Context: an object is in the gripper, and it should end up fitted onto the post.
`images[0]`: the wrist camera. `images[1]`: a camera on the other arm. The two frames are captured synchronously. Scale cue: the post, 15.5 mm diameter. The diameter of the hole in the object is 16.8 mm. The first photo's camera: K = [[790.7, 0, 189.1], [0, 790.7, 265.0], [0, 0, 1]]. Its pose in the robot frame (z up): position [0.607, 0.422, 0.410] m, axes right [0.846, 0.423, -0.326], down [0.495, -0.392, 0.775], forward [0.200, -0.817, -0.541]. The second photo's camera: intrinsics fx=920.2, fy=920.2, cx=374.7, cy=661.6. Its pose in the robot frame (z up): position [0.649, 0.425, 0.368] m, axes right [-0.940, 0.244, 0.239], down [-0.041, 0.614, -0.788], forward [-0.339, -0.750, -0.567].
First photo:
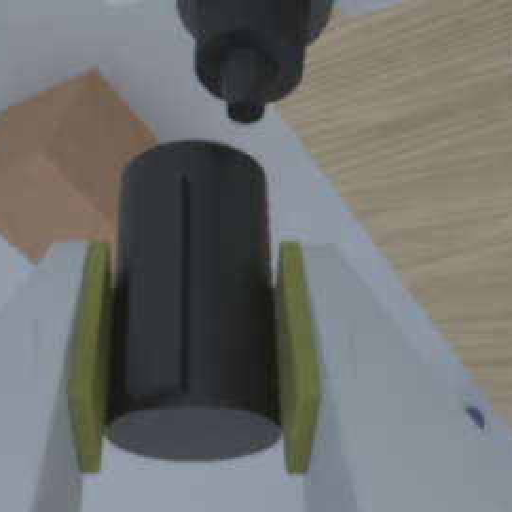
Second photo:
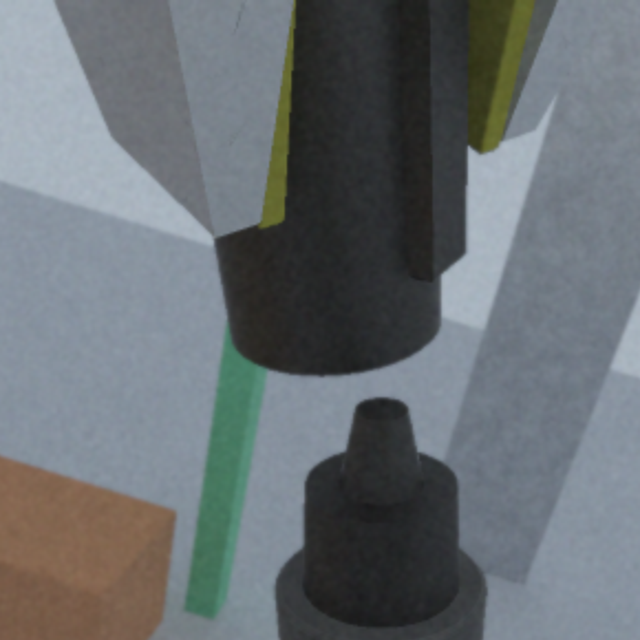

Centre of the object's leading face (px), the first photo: x=193, y=185
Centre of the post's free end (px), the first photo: x=245, y=112
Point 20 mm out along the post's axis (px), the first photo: x=233, y=252
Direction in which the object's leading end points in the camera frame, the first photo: [0.00, -0.86, 0.50]
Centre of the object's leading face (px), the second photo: x=336, y=327
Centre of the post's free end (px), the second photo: x=381, y=408
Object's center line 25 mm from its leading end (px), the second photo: x=307, y=18
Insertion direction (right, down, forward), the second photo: [0.00, 0.76, 0.65]
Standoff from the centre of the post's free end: 1 mm
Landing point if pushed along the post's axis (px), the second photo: x=336, y=342
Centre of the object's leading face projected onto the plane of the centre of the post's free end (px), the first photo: x=194, y=177
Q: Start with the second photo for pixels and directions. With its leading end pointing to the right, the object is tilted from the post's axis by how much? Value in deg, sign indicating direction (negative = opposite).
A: 4
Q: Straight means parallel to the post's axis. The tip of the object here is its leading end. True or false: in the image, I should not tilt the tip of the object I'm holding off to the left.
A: False
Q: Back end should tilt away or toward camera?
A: away
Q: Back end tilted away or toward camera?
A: toward
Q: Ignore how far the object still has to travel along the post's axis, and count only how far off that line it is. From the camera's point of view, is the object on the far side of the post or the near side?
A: The far side
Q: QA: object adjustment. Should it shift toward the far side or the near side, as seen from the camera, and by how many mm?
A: Near side, 15 mm
